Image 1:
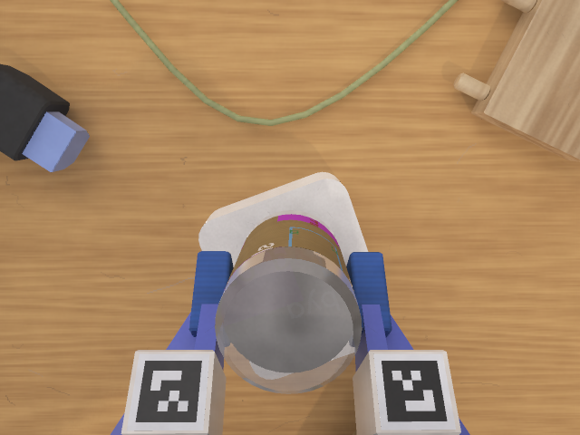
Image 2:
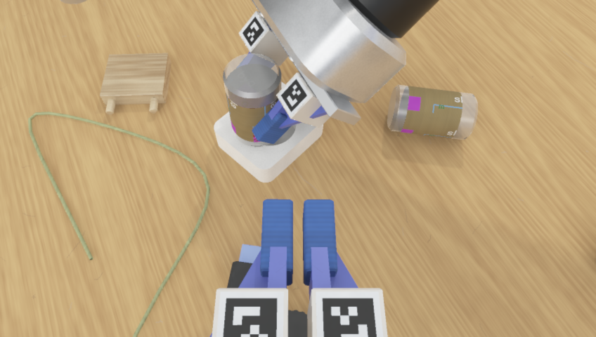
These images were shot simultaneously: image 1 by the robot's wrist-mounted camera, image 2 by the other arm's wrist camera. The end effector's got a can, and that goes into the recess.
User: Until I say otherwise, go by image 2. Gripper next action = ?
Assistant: Move the can 9 mm right and 4 mm to the far side. Then guide it straight in.
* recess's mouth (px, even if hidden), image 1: (292, 282)
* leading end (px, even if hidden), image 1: (291, 256)
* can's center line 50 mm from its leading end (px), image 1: (288, 329)
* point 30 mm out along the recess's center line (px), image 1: (294, 323)
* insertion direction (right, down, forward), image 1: [-0.02, -0.22, 0.98]
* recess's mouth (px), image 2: (270, 123)
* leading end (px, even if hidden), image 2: (256, 127)
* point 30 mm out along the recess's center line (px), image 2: (268, 93)
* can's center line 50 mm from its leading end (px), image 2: (252, 74)
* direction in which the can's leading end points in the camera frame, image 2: [-0.04, 0.47, 0.88]
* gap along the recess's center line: 2 mm
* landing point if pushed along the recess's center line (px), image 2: (257, 129)
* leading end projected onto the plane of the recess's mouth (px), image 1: (291, 254)
